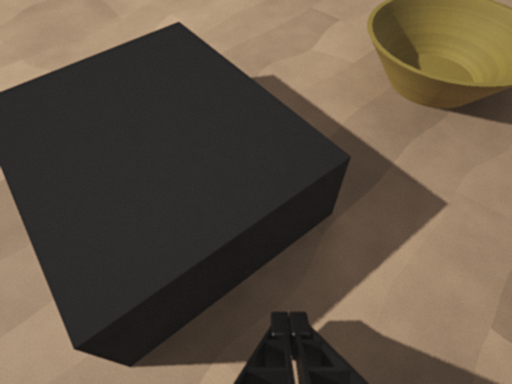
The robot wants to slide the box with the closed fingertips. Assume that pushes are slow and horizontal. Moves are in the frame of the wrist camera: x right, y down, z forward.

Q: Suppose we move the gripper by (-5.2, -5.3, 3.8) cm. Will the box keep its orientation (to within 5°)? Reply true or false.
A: true

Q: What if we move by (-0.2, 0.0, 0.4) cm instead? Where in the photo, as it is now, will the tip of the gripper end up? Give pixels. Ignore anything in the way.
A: (282, 320)

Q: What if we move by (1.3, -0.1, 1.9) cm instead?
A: (310, 306)
